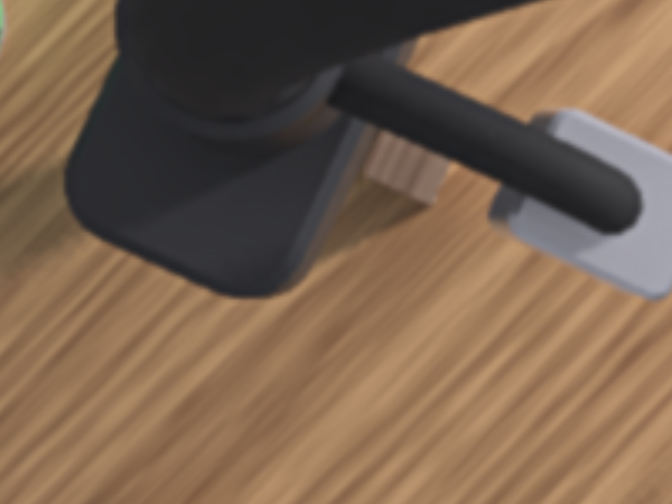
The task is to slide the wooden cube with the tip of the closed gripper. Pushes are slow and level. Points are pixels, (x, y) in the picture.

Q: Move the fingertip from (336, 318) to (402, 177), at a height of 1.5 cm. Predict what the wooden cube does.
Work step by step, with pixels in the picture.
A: In the picture, it goes mostly up.
The center of mass is at (412, 155).
The push's line passes through the center of mass.
Pushing up, through the center of mass, slides it with almost no turn.
Answer: It slides along with almost no turn.
